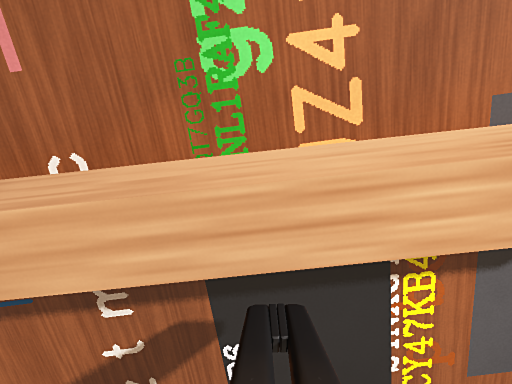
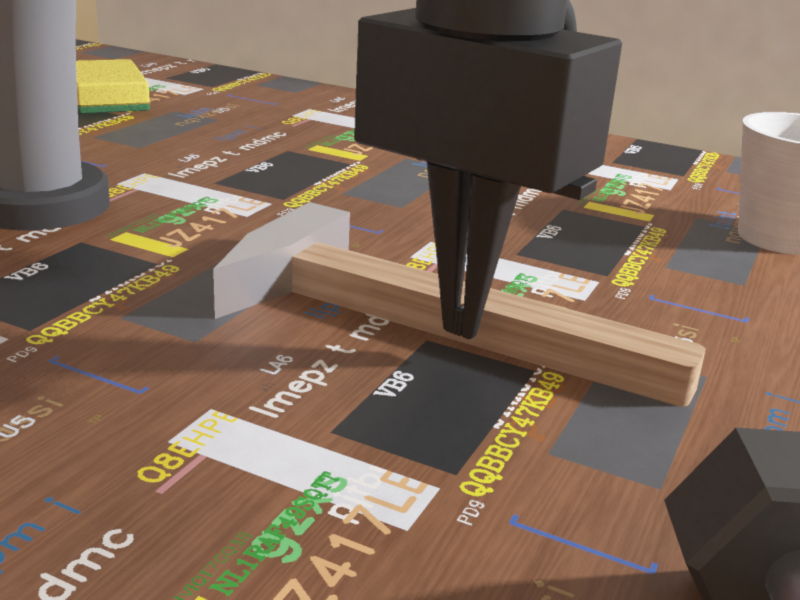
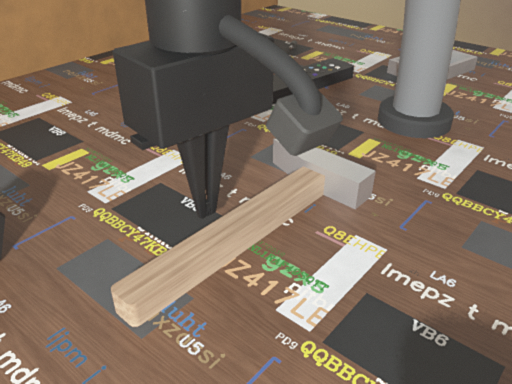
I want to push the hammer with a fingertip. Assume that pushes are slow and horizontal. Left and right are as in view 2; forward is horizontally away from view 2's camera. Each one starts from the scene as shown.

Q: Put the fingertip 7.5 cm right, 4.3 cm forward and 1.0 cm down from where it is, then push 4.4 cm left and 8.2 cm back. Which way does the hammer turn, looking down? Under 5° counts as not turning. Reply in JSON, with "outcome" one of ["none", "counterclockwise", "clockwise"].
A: {"outcome": "clockwise"}

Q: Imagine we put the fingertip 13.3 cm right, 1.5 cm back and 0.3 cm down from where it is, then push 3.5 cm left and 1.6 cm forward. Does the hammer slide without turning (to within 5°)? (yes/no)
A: yes

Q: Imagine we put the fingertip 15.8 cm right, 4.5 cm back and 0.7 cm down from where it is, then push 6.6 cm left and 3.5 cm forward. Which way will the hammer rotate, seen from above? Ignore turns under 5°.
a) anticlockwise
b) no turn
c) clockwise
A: b

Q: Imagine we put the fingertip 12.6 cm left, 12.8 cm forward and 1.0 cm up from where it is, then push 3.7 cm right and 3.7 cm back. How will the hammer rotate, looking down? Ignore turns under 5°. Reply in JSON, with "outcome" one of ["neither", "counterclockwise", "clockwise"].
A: {"outcome": "neither"}

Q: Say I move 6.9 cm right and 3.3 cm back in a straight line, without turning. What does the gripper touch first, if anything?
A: Nothing
